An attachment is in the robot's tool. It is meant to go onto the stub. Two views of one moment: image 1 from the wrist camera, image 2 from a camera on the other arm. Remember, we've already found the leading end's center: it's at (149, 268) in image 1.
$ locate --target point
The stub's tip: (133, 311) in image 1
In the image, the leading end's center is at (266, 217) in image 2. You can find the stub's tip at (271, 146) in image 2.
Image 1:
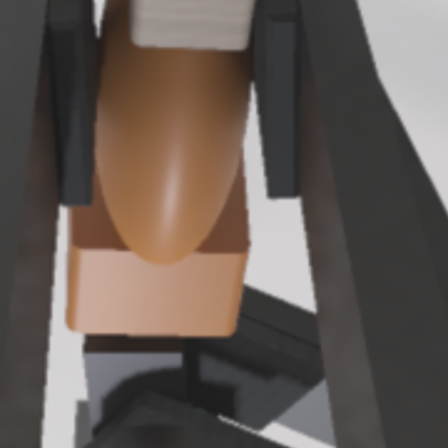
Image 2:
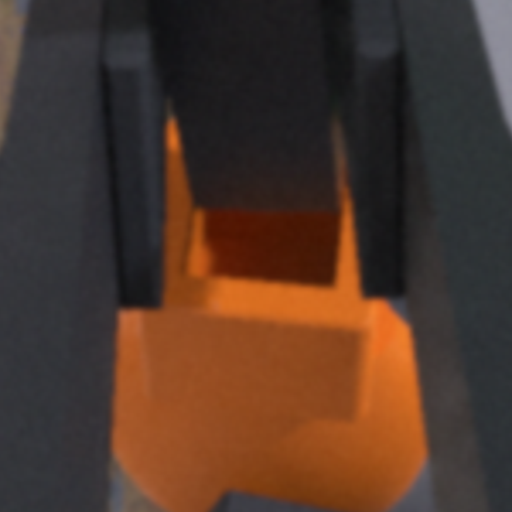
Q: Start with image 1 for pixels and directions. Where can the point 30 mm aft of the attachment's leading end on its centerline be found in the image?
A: (176, 42)
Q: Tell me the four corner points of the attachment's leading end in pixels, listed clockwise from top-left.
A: (67, 201), (227, 206), (235, 338), (64, 334)
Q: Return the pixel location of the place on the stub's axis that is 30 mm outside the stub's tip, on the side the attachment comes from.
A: (118, 117)
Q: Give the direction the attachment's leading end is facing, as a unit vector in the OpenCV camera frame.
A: [-0.09, 0.71, 0.70]
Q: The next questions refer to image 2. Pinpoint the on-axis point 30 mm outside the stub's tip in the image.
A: (301, 346)
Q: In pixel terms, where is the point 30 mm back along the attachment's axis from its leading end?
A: (265, 438)
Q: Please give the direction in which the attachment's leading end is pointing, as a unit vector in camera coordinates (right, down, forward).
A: [0.00, -0.62, -0.79]
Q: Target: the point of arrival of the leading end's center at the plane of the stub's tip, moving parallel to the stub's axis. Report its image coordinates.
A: (258, 169)
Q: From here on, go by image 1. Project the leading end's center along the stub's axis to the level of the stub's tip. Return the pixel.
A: (151, 304)
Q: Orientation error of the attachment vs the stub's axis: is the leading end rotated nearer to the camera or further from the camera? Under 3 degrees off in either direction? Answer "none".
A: nearer
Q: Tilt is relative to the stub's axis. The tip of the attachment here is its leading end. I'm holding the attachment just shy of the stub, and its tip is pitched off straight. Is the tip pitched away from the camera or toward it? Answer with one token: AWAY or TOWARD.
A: TOWARD
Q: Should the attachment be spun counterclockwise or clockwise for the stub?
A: Clockwise
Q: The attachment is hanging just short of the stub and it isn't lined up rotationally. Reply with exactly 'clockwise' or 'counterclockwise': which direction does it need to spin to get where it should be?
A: clockwise
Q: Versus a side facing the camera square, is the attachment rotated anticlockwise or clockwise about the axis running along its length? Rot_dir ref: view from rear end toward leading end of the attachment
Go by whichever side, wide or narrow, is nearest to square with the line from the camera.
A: anticlockwise
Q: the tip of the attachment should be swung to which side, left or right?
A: right
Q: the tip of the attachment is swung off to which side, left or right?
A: left
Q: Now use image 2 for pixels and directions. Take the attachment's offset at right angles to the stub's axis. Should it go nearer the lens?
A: No
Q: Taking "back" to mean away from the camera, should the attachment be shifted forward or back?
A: back
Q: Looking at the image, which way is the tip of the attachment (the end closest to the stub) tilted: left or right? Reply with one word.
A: right
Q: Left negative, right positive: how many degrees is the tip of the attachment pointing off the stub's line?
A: 5.4°
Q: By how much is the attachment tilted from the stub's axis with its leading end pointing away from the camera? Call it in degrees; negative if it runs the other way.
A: 5.2
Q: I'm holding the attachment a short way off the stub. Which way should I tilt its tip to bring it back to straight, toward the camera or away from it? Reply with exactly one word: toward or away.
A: toward
